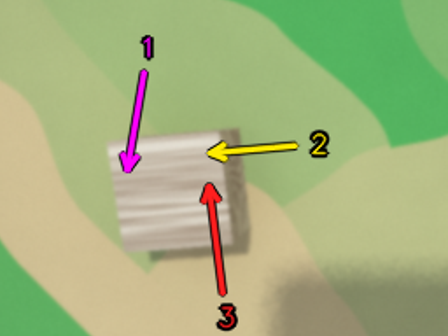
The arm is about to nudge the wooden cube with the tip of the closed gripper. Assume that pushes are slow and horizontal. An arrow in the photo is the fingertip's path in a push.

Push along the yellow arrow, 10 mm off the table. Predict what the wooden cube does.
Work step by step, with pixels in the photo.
The push goes from (295, 145) to (210, 153).
In the photo, it goes mostly left.
The center of mass is at (184, 186). Projected to the push's height, it's at (189, 184).
The push's line passes above the center of mass.
Pushing left, above the center of mass, turns it counterclockwise.
Answer: It slides, and turns counterclockwise by about 35° (seen from above).
